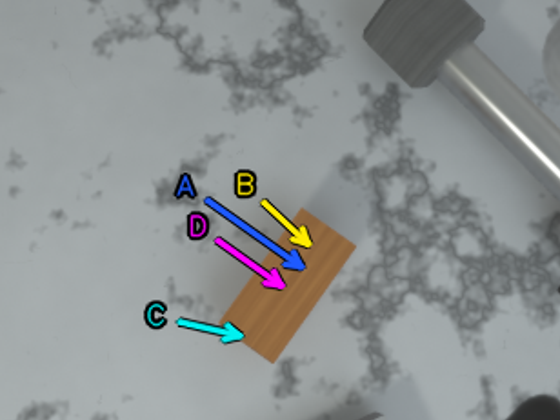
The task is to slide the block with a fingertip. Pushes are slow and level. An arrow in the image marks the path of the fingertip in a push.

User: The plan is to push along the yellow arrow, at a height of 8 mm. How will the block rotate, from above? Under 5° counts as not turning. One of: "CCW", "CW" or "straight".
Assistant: CW
